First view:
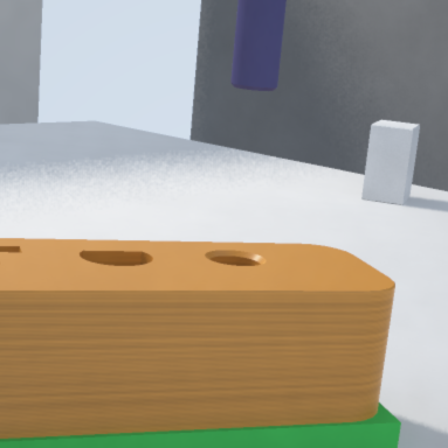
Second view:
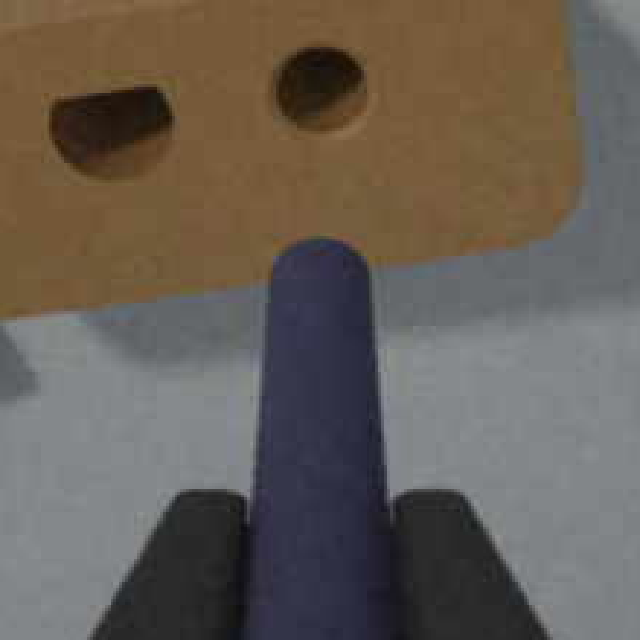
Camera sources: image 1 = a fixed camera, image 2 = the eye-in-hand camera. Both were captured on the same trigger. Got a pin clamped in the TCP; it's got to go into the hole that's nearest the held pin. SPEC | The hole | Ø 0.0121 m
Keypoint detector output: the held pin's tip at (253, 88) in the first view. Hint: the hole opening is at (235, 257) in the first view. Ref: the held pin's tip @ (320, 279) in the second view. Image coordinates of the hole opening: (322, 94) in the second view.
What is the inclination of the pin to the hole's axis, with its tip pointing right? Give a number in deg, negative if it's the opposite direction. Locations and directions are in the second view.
0.0
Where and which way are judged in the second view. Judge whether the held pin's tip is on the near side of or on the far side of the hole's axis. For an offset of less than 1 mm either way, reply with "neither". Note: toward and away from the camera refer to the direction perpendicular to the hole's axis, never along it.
Far side
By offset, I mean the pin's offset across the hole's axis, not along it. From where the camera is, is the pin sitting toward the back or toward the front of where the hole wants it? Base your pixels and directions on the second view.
back
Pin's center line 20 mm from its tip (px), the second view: (320, 402)
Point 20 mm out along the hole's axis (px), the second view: (322, 158)
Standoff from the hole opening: 40 mm
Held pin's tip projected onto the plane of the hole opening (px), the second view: (320, 123)
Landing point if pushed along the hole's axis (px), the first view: (236, 262)
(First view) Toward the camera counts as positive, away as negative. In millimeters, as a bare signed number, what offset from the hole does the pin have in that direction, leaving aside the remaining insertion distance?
4
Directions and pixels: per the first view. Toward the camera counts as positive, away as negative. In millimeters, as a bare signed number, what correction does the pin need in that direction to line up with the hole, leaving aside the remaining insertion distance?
-4
